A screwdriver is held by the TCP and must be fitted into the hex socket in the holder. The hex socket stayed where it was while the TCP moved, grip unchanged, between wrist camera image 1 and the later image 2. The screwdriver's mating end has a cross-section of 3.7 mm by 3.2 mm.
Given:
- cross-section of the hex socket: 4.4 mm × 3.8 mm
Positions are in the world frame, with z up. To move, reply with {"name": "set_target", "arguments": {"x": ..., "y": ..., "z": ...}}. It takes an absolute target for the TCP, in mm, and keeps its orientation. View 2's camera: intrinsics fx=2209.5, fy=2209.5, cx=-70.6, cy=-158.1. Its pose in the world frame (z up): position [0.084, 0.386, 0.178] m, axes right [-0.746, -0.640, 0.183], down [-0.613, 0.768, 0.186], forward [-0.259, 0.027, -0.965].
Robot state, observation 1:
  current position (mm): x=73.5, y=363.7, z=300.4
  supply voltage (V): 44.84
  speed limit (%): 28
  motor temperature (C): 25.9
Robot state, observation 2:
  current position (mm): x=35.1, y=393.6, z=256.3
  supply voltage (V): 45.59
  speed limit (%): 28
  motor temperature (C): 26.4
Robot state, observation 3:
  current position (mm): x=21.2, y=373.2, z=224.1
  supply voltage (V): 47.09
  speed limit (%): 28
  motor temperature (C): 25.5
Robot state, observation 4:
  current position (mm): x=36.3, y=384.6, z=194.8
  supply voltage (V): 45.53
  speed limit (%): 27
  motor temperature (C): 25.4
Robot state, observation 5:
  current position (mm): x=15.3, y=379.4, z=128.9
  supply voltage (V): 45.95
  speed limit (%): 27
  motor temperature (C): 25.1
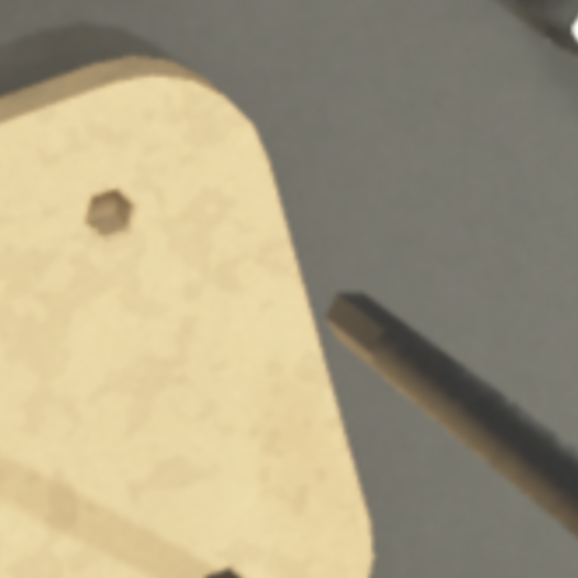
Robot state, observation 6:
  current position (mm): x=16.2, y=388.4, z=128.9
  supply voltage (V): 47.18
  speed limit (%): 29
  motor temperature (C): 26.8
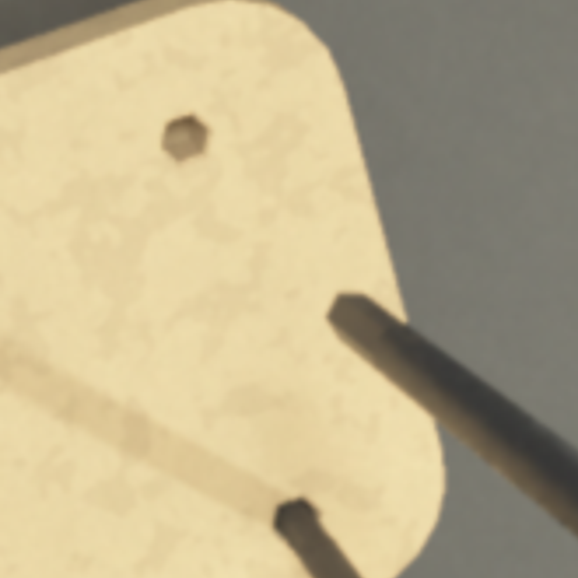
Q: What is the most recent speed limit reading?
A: 29%
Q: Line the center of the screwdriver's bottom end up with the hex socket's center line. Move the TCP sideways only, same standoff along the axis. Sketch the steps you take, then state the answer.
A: Now at x=16.2, y=388.4, z=128.9
Move by x=0.6, y=-0.1, z=0.0
x: 16.2 + 0.6 = 16.8
y: 388.4 - 0.1 = 388.3
z: 128.9 + 0.0 = 128.9
Final answer: {"name": "set_target", "arguments": {"x": 16.8, "y": 388.3, "z": 128.9}}
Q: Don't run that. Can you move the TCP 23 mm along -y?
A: {"name": "set_target", "arguments": {"x": 16.2, "y": 365.4, "z": 128.9}}
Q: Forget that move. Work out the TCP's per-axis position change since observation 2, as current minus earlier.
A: x=-18.9, y=-5.2, z=-127.4
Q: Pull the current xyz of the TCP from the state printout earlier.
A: x=16.2, y=388.4, z=128.9
